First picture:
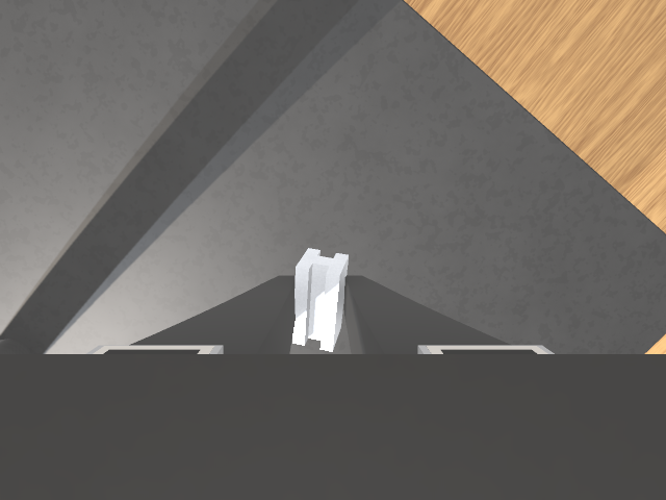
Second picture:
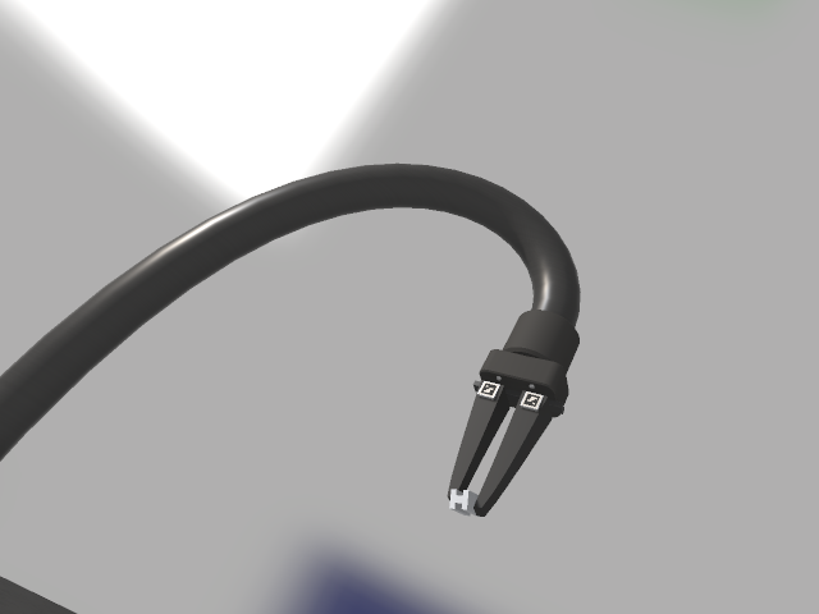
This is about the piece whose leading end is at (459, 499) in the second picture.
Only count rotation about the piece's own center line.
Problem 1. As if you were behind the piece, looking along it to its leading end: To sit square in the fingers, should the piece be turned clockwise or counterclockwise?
Counterclockwise
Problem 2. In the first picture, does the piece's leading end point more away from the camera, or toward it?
Away
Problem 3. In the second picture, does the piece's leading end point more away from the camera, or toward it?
Toward
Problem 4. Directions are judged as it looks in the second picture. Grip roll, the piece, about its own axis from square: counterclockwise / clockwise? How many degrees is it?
Counterclockwise, 15°
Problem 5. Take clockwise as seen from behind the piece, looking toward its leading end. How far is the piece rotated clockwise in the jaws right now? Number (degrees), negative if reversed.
15
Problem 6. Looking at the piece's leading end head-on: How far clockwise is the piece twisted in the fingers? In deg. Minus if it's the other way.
-15
